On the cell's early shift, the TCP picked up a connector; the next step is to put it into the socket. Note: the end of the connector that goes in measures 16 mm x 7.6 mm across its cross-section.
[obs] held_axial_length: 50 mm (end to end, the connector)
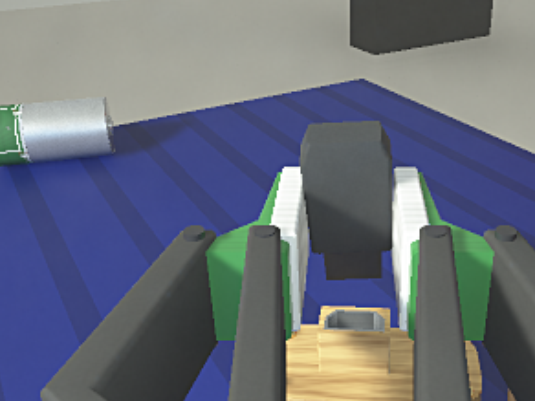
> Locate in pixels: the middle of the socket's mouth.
(354, 320)
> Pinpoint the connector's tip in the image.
(354, 269)
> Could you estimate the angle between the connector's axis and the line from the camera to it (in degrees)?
40°
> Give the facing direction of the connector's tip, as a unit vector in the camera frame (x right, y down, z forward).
[0.05, 0.73, 0.68]
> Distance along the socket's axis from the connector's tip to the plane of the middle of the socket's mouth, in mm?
17.8 mm
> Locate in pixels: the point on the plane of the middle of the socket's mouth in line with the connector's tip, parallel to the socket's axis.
(354, 318)
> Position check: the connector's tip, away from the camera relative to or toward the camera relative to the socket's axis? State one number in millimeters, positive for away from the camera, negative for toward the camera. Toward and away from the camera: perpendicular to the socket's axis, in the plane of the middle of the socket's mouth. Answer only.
0.8
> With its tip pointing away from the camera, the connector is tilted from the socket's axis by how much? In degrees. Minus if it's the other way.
16
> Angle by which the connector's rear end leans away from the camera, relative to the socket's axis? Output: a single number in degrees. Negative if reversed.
-16
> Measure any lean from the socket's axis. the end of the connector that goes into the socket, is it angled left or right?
right
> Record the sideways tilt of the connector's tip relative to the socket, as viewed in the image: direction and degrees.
Right, 3°
